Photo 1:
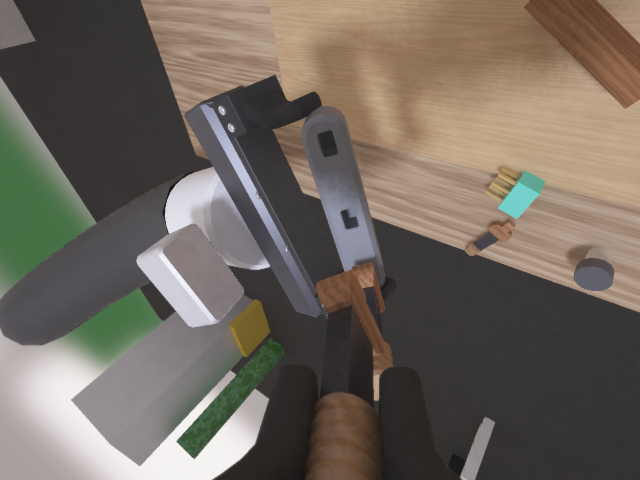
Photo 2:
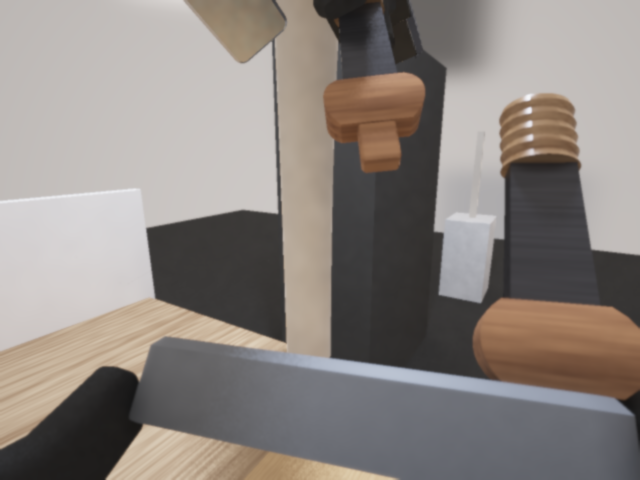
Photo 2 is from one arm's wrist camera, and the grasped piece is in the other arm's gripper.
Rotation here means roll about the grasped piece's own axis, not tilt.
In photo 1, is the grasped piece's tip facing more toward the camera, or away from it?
Away
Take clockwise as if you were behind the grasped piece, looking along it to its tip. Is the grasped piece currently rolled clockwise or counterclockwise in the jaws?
Counterclockwise
